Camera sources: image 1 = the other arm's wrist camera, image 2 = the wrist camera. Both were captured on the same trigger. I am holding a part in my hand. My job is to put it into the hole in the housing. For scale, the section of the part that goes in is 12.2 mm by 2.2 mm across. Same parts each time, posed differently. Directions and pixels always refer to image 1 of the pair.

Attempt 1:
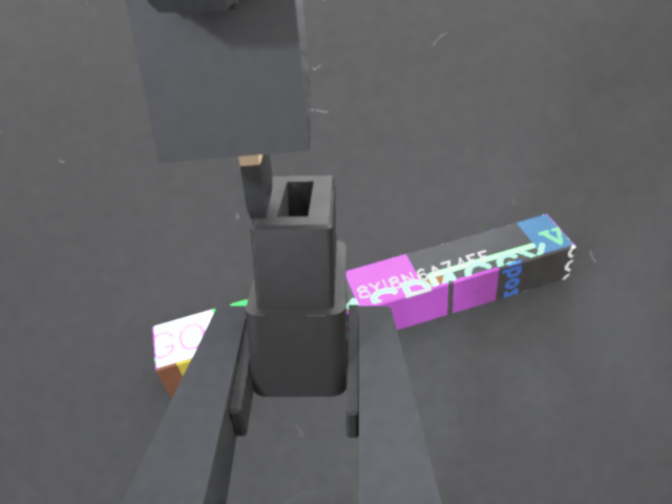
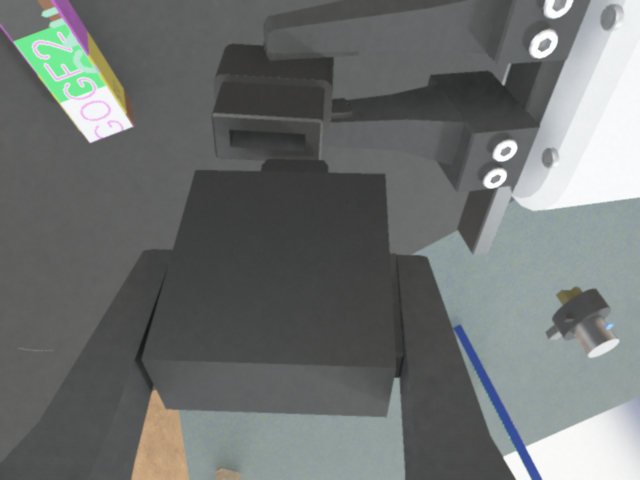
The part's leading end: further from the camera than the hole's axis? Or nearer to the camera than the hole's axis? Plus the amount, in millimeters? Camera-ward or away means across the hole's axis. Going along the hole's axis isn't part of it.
nearer, 4.8 mm

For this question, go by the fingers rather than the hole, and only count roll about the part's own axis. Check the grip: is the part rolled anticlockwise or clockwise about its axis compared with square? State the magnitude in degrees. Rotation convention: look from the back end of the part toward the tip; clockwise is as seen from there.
0.0°

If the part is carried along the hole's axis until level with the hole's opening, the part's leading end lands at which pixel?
(262, 212)

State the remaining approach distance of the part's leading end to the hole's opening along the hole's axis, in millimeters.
1.2 mm

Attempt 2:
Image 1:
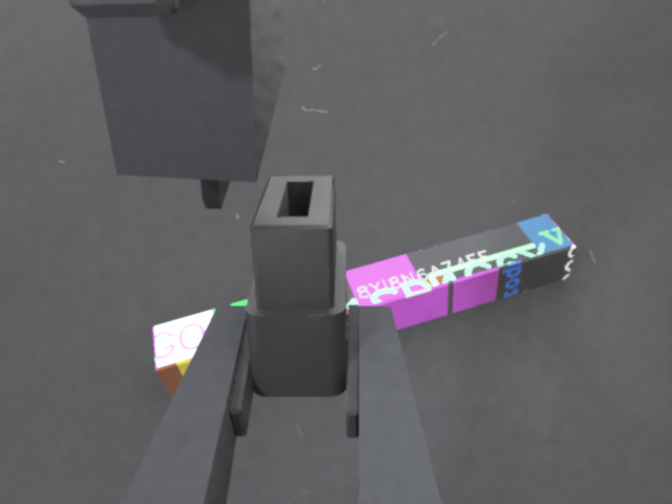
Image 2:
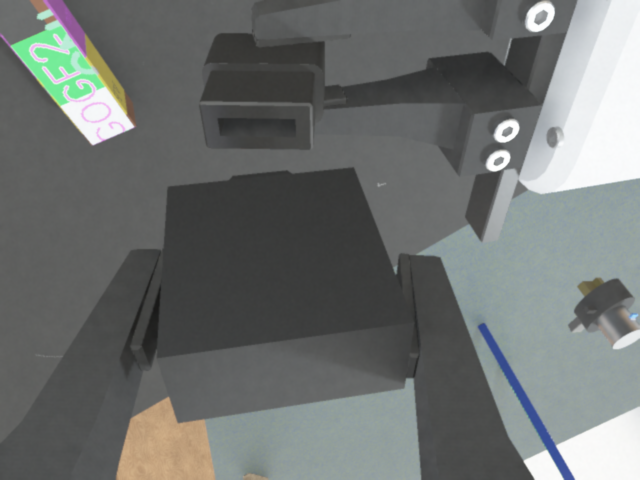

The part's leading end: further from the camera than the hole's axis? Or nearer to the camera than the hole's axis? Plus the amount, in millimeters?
further, 1.7 mm

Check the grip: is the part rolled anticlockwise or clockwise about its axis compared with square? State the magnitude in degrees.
anticlockwise, 0.4°

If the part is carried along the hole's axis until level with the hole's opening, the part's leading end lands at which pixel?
(222, 198)

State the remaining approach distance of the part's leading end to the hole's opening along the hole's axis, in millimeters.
1.5 mm
